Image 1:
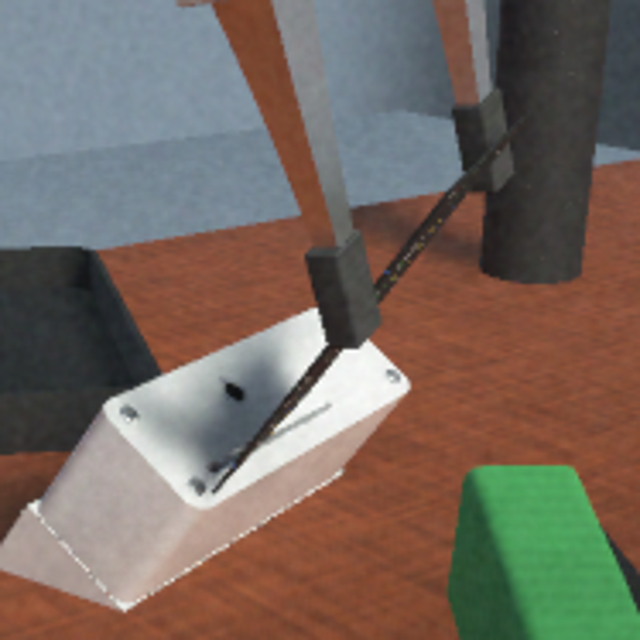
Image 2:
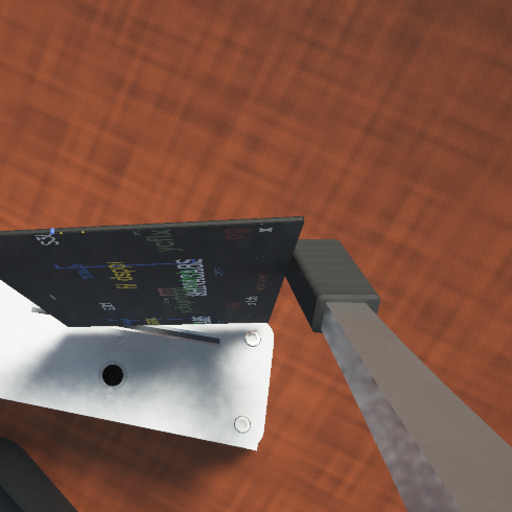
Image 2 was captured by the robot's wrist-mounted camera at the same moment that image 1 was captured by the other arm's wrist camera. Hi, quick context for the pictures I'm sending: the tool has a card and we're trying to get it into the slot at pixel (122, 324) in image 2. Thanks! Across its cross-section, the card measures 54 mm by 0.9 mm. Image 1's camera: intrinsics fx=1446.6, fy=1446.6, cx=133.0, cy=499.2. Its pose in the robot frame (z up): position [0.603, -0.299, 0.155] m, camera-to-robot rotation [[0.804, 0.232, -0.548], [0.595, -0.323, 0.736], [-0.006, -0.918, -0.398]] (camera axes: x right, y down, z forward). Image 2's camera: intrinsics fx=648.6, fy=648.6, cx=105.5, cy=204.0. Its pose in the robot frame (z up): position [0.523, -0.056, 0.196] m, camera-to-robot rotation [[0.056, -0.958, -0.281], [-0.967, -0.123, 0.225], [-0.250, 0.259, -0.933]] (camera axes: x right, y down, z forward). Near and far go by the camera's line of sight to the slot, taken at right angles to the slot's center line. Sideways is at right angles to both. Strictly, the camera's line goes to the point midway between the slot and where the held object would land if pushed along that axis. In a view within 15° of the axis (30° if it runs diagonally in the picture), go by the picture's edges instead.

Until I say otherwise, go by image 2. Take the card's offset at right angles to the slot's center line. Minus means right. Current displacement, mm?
-12.7 mm

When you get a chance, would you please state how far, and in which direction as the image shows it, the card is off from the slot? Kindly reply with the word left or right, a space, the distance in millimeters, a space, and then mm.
right 12.7 mm

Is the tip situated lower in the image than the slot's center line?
Yes

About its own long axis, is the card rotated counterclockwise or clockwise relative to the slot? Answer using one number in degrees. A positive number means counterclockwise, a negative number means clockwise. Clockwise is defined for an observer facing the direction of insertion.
11
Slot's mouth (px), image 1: [275, 434]
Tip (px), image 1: [262, 440]
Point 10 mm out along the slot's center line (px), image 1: [297, 406]
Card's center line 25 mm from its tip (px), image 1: [321, 365]
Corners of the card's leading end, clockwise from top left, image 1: [302, 394], [305, 397], [216, 492], [213, 489]
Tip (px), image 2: [165, 323]
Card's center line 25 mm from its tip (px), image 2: [156, 306]
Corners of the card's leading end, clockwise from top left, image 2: [73, 324], [262, 319], [262, 322], [73, 327]
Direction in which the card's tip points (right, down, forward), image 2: [0.17, 0.33, 0.93]
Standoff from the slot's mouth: 4.9 mm
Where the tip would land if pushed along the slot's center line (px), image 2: [167, 326]
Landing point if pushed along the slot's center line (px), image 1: [251, 454]

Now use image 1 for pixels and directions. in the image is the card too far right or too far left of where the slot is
too far left

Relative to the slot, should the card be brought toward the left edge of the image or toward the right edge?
It should be brought toward the right edge.
